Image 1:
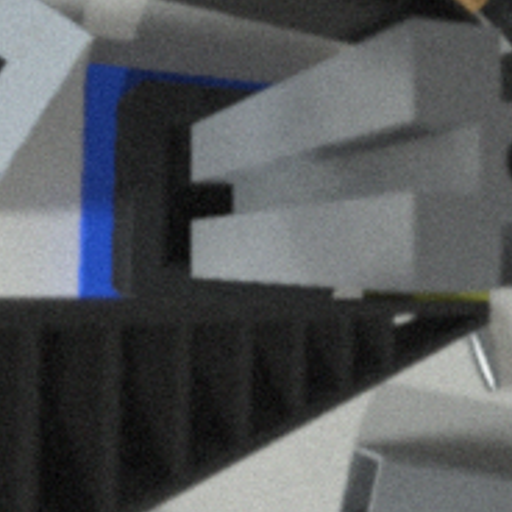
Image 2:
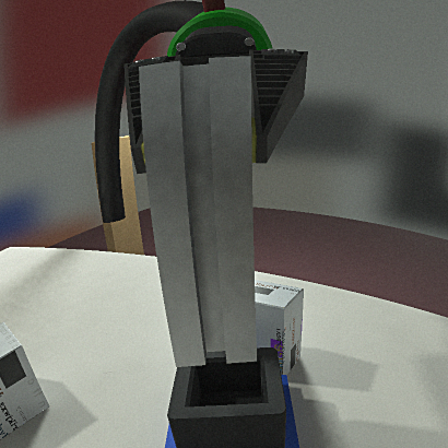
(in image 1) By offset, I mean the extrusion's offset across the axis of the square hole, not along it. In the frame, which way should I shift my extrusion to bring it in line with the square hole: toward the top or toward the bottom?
top
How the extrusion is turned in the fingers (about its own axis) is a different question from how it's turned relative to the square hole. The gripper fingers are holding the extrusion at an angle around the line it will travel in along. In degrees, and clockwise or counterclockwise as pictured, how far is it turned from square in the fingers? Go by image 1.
1.9 degrees, counterclockwise
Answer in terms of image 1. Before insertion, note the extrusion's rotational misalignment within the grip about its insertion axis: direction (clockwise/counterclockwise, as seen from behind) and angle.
Counterclockwise, 1.9°
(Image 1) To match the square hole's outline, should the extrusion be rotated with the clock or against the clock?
with
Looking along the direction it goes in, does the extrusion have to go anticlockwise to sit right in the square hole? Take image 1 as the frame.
No
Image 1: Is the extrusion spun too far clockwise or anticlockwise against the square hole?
anticlockwise
